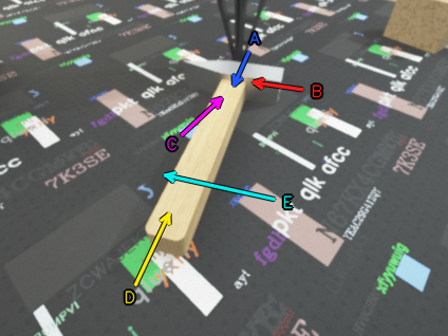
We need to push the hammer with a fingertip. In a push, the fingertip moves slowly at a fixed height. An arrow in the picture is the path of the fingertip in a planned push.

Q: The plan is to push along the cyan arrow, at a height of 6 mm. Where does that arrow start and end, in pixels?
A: From [273, 199] to [165, 175]

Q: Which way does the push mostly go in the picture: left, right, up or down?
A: left

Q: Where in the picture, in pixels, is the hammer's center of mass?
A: [237, 85]

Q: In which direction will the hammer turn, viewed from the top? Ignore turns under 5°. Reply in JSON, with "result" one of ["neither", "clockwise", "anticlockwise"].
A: {"result": "clockwise"}
